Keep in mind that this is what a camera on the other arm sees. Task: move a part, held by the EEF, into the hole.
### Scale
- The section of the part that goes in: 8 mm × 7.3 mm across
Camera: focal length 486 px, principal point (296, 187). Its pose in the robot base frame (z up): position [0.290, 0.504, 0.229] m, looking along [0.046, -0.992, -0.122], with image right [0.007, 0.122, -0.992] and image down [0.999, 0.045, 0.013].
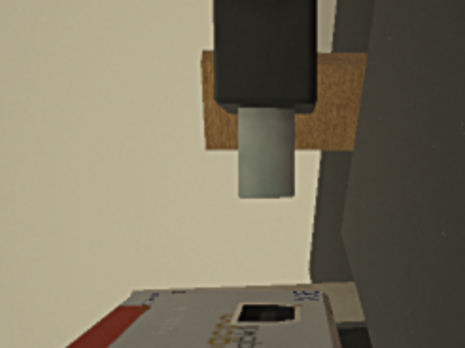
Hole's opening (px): (267, 313)
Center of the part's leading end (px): (268, 196)
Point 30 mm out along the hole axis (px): (267, 97)
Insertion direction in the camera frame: [0.00, 1.00, 0.05]
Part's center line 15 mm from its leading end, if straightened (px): (267, 87)
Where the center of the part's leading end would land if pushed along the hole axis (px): (268, 313)
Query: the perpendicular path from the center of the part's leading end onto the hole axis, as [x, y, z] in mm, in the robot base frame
[0.0, 0.2, 0.1]
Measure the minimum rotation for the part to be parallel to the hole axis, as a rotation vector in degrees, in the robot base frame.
[0, 0, 0]
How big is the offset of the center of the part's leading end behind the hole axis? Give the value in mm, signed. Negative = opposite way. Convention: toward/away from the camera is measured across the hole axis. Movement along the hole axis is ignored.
0.2
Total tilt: 0°
